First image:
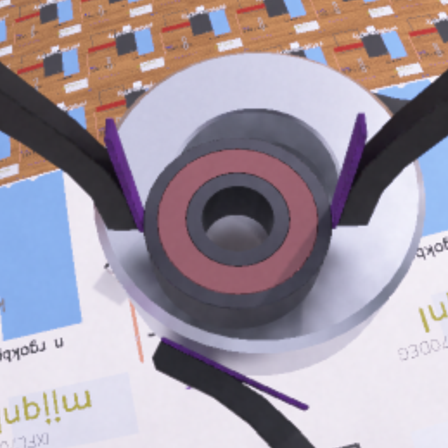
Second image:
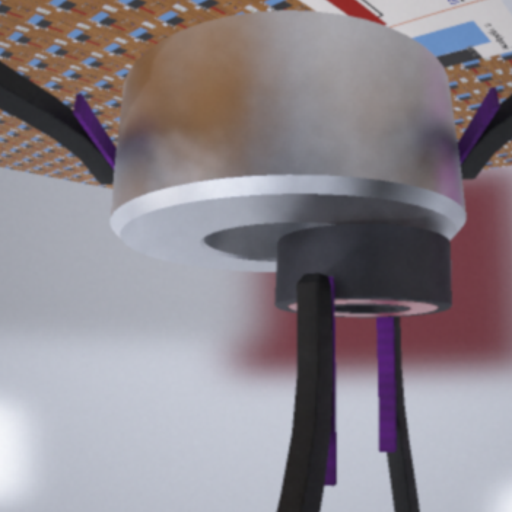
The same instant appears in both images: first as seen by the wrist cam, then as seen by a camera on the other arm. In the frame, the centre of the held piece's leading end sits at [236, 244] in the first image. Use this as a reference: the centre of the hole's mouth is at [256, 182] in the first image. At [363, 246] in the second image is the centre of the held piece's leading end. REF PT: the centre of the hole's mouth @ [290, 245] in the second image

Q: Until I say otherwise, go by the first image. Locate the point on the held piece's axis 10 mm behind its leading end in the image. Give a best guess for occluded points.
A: [237, 226]
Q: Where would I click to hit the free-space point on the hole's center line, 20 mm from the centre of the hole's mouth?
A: [257, 141]
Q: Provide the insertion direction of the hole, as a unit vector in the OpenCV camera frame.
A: [0.03, 0.35, 0.94]
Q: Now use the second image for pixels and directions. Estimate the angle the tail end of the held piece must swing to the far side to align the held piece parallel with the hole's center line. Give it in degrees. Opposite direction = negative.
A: 1
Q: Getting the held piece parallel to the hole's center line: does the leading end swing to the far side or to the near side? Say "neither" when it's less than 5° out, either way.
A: neither
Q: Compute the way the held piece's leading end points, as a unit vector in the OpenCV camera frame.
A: [0.04, -0.95, 0.31]
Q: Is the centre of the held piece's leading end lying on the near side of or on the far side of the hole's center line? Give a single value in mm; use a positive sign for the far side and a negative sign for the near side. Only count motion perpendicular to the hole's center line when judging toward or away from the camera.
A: -1.7
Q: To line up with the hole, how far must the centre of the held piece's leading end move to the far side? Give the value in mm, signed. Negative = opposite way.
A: 1.7
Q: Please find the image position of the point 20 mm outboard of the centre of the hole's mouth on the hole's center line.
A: [291, 330]
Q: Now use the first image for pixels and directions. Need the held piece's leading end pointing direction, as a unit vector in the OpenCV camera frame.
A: [0.00, 0.39, 0.92]
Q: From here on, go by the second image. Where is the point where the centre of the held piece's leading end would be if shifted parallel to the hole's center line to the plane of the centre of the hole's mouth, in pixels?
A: [363, 241]
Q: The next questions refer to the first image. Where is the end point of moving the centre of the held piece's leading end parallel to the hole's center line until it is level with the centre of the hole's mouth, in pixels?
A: [236, 246]
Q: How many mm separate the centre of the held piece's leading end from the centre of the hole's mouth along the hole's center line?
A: 1.2 mm
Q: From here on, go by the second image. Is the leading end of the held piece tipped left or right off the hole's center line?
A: Right
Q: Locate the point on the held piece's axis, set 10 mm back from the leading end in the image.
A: [363, 289]
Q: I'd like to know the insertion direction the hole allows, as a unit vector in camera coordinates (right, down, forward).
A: [-0.01, -0.95, 0.30]
